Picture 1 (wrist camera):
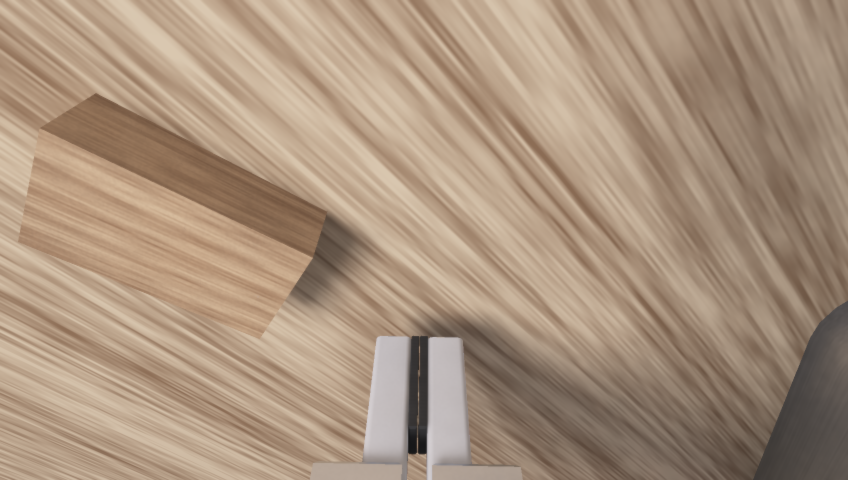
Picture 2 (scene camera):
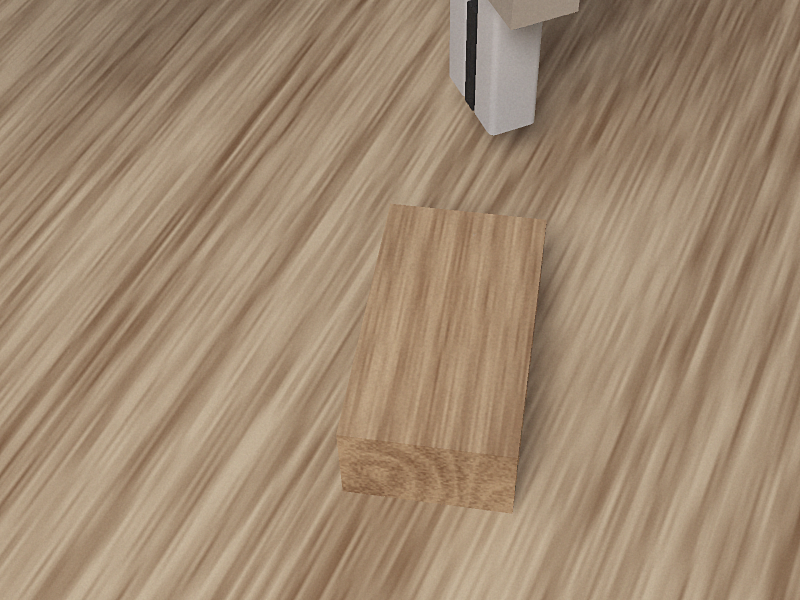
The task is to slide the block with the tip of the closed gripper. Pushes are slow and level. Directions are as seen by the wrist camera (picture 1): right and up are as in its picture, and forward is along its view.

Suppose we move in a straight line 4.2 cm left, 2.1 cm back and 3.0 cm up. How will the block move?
It slides, and turns counterclockwise by about 10° (seen from above).

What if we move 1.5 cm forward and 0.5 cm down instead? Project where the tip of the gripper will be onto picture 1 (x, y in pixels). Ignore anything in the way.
(419, 354)
